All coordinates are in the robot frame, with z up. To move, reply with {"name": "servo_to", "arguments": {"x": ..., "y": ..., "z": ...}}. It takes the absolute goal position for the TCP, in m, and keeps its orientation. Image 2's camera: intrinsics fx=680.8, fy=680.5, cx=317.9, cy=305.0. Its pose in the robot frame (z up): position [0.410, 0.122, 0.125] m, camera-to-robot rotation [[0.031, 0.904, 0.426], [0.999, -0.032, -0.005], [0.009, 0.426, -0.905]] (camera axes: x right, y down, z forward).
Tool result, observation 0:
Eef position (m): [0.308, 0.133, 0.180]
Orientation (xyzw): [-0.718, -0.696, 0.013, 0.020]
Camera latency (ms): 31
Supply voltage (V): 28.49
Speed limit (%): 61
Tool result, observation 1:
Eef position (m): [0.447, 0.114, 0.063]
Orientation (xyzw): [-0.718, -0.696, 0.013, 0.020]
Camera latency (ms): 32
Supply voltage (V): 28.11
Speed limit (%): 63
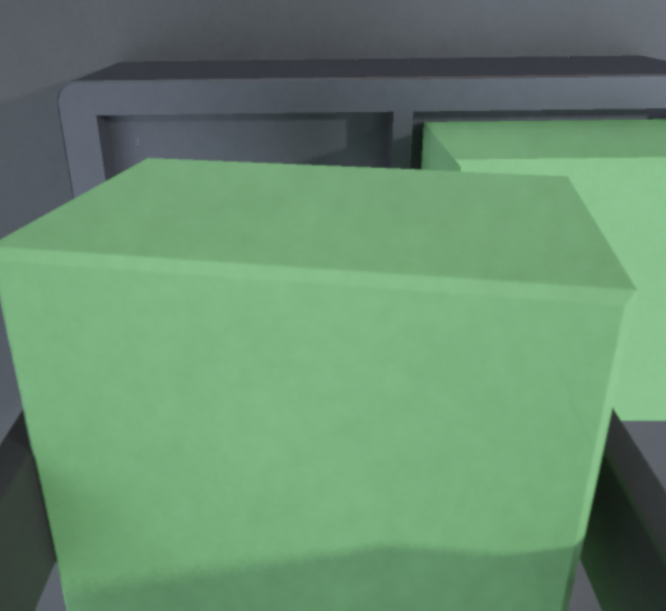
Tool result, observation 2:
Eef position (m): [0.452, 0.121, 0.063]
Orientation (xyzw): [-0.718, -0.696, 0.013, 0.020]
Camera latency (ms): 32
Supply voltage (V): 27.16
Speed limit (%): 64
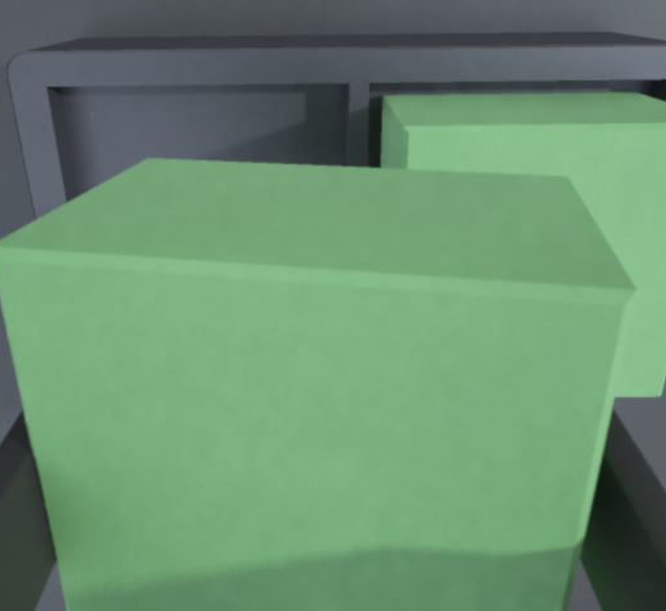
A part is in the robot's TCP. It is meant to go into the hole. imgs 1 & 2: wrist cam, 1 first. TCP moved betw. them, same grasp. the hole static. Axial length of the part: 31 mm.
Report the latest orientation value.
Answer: [-0.718, -0.696, 0.013, 0.020]

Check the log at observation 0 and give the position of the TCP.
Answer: [0.308, 0.133, 0.180]

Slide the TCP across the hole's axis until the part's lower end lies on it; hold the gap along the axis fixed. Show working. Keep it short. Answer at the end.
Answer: Now at [0.452, 0.121, 0.063]
Move by [0.000, -0.023, 0.000]
x: 0.452 + 0.000 = 0.452
y: 0.121 - 0.023 = 0.098
z: 0.063 + 0.000 = 0.063
=> {"name": "servo_to", "arguments": {"x": 0.452, "y": 0.098, "z": 0.063}}
